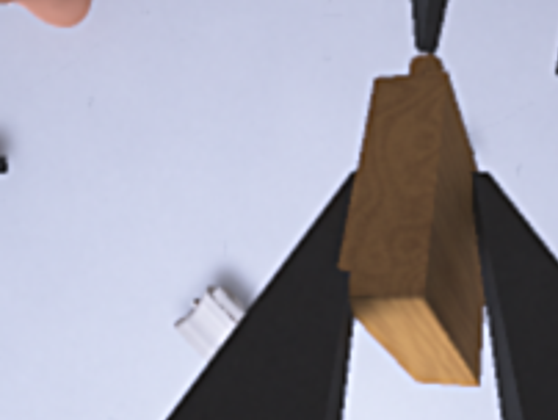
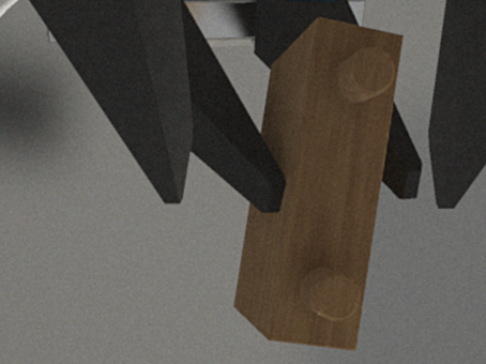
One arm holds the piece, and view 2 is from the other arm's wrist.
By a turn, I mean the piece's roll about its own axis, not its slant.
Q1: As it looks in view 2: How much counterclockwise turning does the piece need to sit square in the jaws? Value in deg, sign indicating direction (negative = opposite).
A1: 14

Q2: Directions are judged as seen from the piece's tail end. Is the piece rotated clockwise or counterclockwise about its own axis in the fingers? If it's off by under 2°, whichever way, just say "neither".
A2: Counterclockwise

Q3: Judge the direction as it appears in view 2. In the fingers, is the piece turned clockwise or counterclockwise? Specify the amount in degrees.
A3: 14° clockwise

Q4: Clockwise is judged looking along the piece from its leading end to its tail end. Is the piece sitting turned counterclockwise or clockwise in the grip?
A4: Clockwise
